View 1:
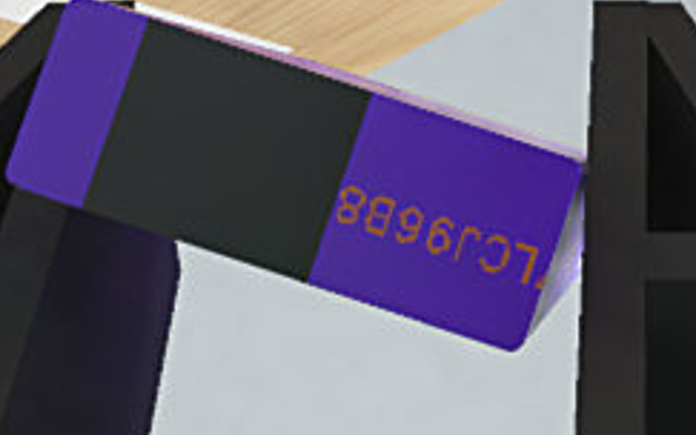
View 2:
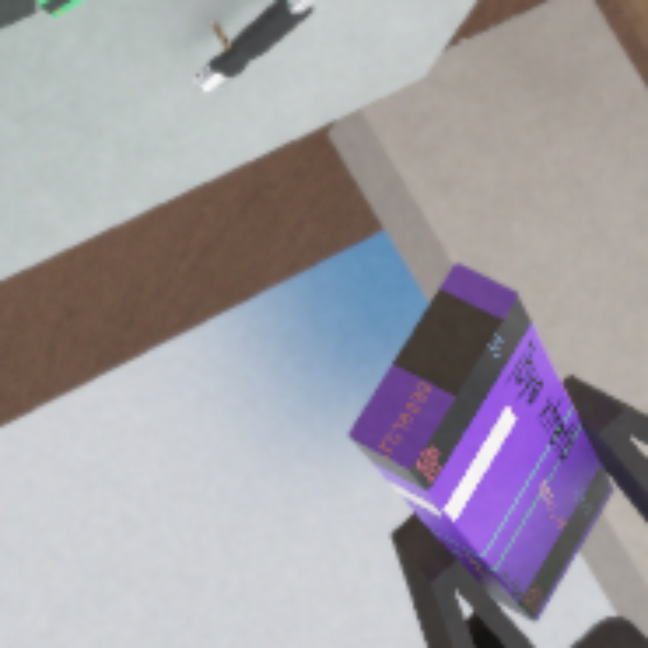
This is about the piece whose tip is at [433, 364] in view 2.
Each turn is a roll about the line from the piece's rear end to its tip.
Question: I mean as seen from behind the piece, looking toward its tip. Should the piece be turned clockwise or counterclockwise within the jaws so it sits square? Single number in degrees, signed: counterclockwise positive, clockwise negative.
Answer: 18
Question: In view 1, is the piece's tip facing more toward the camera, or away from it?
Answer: away
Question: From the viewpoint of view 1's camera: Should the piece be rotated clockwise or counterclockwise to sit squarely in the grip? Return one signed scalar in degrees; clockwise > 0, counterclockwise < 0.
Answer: -18
